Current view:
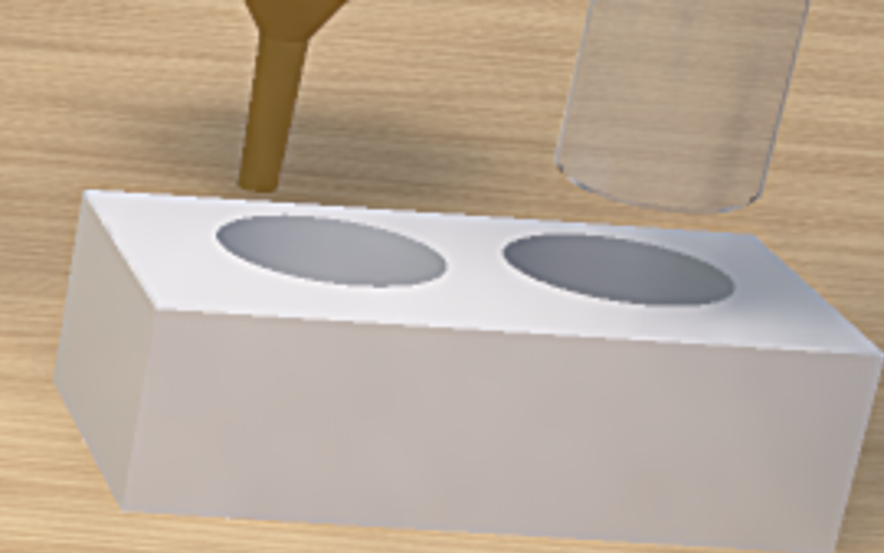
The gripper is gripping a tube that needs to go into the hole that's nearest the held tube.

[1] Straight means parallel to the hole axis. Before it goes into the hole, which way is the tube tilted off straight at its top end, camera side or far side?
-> Camera side
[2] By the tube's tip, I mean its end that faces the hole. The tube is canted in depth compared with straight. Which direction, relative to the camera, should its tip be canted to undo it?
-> Toward the camera
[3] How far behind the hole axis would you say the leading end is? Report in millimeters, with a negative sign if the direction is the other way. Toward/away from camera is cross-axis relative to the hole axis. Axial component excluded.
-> -6
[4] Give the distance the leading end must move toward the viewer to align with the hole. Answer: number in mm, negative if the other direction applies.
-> -6
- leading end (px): [656, 182]
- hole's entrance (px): [618, 269]
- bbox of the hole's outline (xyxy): [503, 234, 734, 306]
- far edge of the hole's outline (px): [625, 239]
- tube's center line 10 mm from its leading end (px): [675, 98]
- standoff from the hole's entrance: 13 mm
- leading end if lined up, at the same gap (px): [641, 166]
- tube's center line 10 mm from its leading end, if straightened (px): [675, 97]
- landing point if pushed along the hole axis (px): [632, 285]
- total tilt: 3°
